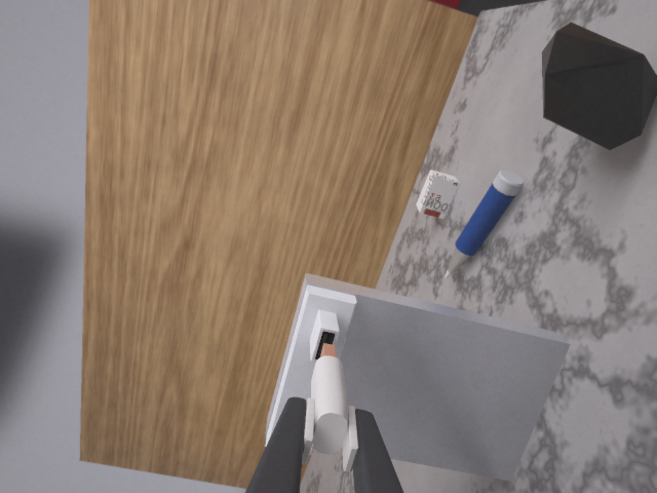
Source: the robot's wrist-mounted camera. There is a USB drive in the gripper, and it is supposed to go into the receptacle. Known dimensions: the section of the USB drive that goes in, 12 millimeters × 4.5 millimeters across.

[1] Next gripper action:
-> Twist the USB drive 2° clockwise, as seen from its tail end. Shift the USB drive 2.0 mm toward the viewer. Then guide it straight in.
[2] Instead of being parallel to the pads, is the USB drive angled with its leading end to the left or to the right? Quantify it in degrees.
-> 1° left
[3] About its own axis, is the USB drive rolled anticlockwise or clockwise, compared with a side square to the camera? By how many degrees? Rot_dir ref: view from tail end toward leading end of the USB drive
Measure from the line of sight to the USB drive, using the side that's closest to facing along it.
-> 15° clockwise
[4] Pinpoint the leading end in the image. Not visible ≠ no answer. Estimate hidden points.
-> (325, 358)
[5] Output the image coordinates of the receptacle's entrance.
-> (325, 346)
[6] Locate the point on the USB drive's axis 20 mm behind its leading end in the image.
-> (327, 386)
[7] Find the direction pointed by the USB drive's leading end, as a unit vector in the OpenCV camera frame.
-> [-0.03, -0.22, 0.97]
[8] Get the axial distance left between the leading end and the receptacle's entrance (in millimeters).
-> 5.5
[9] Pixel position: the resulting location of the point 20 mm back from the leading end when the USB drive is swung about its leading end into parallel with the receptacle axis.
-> (329, 387)
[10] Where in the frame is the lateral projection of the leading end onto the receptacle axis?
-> (325, 353)
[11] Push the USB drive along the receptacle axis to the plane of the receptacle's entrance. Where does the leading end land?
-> (325, 351)
